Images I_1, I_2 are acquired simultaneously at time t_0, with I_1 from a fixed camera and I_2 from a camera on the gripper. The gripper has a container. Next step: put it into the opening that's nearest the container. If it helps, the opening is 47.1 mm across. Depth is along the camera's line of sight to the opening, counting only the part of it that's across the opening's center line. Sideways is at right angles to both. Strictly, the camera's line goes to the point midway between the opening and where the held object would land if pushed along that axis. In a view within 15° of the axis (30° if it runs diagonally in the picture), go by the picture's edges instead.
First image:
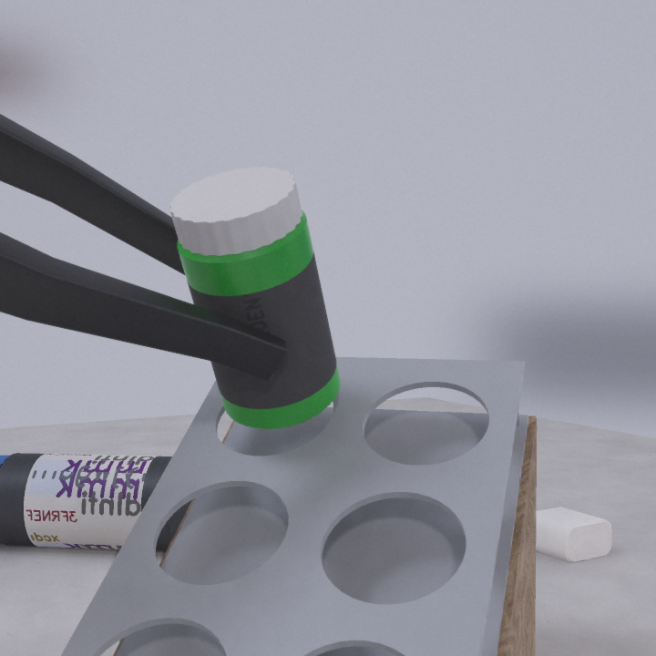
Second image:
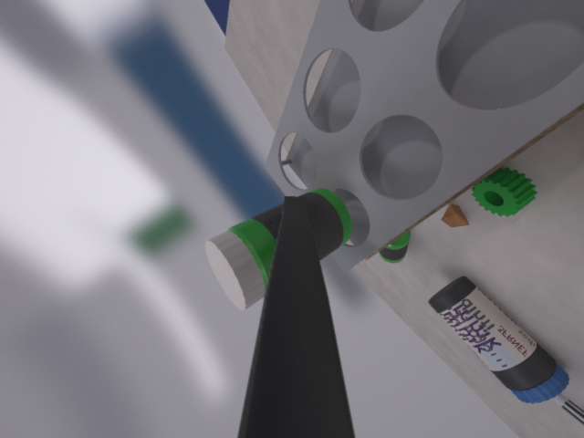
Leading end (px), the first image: (283, 395)
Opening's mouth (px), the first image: (274, 414)
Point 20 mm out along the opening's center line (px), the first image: (263, 374)
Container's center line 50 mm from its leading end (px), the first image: (254, 282)
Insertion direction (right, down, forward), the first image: [0.17, 0.81, 0.56]
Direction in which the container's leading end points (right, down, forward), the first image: [0.17, 0.84, 0.52]
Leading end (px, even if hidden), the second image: (328, 216)
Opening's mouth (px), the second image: (342, 218)
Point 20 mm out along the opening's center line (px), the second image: (324, 228)
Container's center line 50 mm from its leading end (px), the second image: (274, 247)
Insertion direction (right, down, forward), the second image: [0.75, -0.35, 0.56]
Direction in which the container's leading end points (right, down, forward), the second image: [0.75, -0.39, 0.53]
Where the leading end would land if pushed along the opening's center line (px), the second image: (337, 211)
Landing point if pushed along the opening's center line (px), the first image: (288, 416)
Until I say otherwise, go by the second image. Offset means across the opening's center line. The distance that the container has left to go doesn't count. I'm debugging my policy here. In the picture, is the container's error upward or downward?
Upward
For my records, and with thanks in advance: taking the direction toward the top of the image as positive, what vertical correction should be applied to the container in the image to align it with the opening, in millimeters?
-6.0 mm
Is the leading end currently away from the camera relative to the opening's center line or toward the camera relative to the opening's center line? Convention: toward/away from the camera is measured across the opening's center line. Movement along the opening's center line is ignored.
Away
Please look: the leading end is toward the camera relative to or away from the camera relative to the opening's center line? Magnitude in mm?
Away, 1.0 mm
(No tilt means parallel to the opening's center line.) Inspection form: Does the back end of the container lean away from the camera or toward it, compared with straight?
The back end leans 2° away from the camera.
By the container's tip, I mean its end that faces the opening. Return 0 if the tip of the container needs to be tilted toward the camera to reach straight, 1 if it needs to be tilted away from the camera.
1
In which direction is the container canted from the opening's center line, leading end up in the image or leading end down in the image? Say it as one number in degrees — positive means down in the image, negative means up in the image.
-1
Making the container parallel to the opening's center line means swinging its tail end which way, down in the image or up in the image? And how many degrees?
Up, 1°
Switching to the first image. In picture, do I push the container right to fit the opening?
No
